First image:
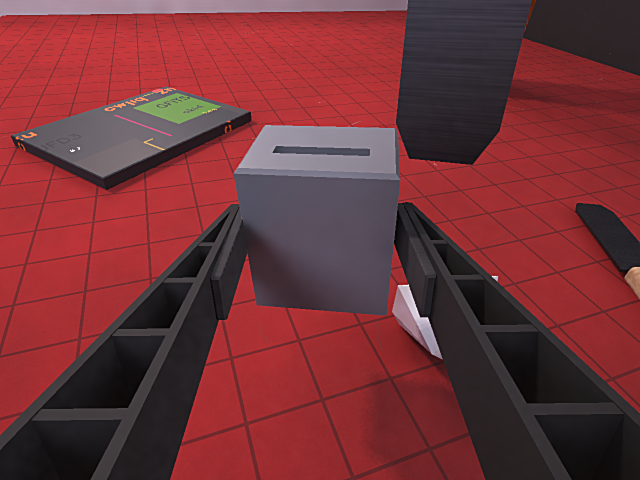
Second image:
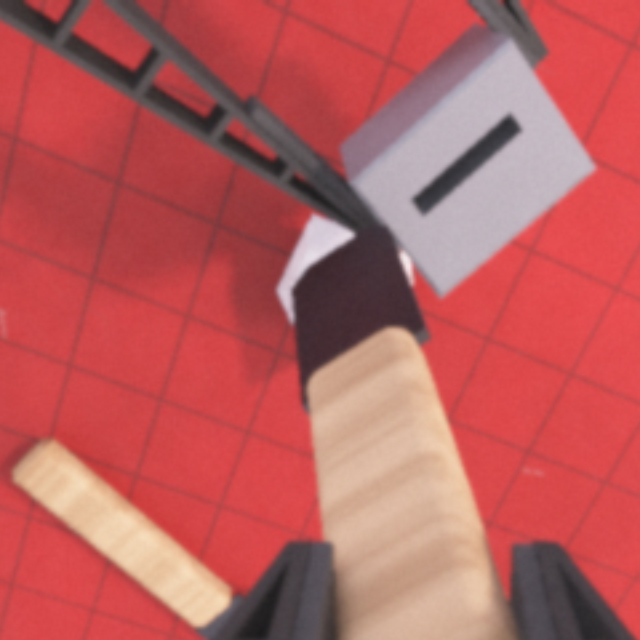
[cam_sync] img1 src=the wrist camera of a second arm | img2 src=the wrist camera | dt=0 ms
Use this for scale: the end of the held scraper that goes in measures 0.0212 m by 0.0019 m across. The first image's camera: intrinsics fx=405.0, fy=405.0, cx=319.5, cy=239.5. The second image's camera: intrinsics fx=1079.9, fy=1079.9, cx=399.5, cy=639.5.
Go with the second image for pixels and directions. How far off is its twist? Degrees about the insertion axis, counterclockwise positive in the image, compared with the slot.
-7.7
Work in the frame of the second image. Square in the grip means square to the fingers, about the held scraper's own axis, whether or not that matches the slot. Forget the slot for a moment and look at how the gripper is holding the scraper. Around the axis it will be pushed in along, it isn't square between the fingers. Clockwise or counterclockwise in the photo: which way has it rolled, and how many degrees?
counterclockwise, 30.7 degrees
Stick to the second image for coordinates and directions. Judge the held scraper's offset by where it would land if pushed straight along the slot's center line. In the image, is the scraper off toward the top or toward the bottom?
Bottom
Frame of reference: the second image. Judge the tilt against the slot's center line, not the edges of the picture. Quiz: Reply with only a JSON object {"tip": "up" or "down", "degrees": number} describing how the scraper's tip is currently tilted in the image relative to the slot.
{"tip": "up", "degrees": 3.0}
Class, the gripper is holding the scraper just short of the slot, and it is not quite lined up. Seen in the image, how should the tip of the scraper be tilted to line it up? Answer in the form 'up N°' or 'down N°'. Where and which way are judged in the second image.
down 3.0°
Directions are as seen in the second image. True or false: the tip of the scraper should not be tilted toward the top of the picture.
True
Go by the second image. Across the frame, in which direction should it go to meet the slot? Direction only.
right
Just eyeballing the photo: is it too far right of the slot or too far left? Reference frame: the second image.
It's too far left.
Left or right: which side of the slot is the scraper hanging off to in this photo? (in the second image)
left
